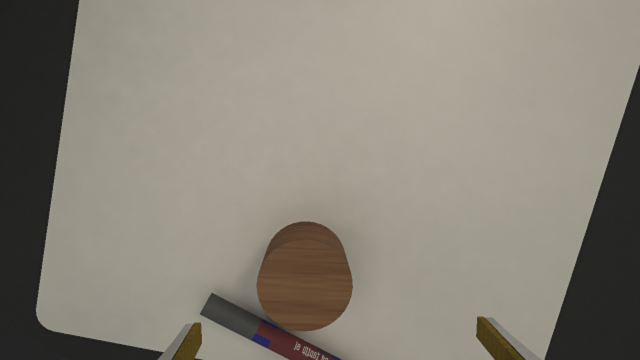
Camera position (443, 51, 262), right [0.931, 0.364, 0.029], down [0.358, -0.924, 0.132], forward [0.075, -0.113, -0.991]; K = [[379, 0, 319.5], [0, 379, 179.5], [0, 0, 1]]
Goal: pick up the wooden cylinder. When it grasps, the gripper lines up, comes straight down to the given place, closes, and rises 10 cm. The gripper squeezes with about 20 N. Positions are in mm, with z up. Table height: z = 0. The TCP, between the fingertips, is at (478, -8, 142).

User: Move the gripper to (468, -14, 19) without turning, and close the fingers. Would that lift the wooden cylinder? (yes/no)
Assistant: no
